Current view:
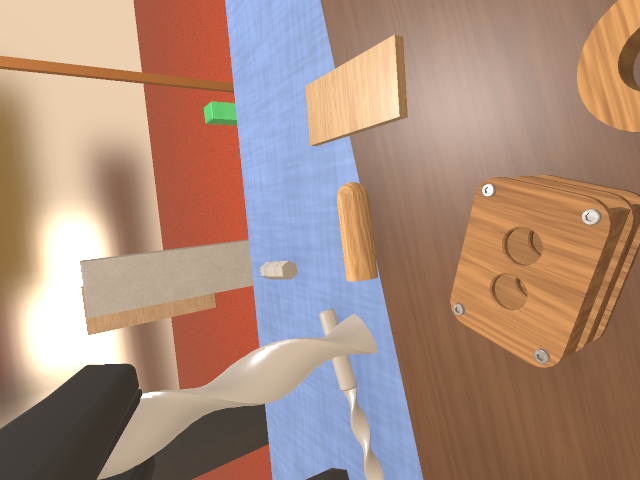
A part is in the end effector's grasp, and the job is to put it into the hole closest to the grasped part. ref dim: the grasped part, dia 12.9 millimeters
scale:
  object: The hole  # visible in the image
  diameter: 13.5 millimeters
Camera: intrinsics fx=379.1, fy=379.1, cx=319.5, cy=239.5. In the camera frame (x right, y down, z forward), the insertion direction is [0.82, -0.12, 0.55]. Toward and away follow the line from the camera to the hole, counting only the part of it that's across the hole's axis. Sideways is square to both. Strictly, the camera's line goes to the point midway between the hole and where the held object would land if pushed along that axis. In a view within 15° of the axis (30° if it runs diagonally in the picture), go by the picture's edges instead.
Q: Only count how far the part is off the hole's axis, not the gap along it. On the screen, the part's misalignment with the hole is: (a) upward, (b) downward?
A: (a) upward
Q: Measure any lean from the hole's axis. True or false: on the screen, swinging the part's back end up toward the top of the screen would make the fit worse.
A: False
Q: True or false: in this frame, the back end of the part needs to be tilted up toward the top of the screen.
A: True
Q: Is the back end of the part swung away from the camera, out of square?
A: Yes
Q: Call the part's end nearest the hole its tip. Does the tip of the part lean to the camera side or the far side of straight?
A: It leans to the camera side, by 3°.
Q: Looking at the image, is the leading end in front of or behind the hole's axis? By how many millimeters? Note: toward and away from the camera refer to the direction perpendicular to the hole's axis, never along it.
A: 3.2 mm behind
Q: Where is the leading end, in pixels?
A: [363, 333]
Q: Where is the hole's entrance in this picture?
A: [508, 292]
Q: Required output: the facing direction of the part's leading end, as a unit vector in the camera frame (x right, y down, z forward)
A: [0.83, -0.19, 0.52]
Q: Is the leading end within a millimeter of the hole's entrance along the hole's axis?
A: No
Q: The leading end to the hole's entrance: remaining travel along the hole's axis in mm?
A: 66.4 mm
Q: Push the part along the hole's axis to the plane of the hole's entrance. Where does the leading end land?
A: [497, 288]
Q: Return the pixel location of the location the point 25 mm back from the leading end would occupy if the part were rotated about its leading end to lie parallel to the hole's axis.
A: [286, 359]
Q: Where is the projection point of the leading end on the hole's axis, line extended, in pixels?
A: [373, 339]
